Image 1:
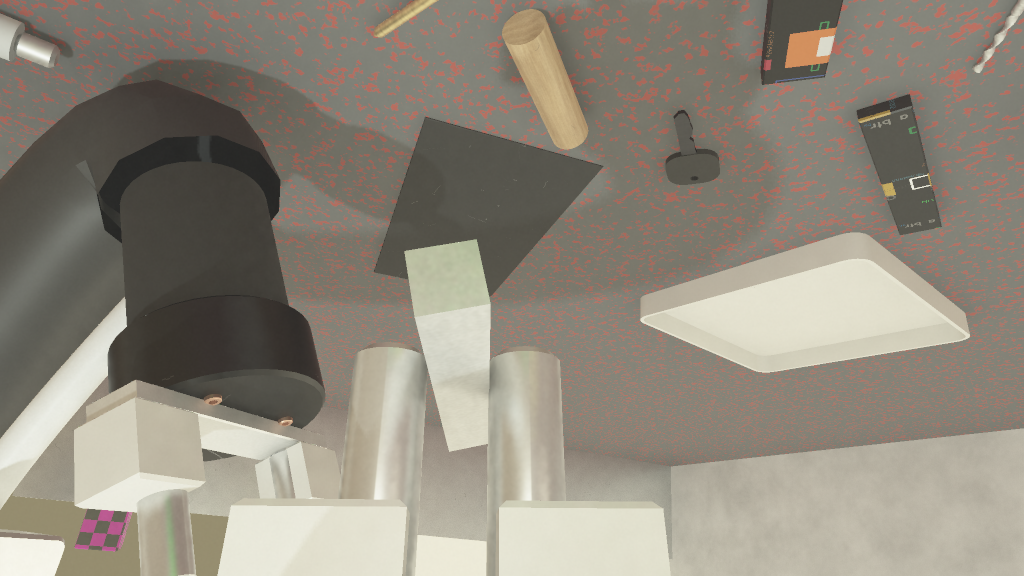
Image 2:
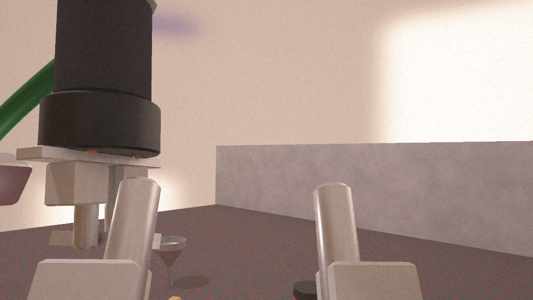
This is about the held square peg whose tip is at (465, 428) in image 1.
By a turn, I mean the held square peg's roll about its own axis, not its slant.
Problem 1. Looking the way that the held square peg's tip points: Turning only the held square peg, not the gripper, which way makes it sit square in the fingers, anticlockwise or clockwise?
clockwise
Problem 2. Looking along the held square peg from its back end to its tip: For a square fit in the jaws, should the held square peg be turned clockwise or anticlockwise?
clockwise
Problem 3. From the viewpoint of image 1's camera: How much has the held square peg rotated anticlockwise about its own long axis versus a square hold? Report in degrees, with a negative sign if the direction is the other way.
12
